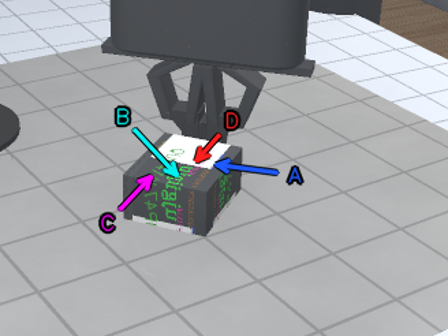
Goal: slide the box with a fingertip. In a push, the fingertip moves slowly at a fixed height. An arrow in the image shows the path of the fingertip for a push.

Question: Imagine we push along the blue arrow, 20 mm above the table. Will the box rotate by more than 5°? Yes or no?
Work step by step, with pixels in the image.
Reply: The push goes from (276, 172) to (217, 164).
In the image, it goes mostly left.
The center of mass is at (184, 182). Projected to the push's height, it's at (184, 175).
The push's line passes above the center of mass.
Pushing left, above the center of mass, turns it counterclockwise.
Answer: Yes
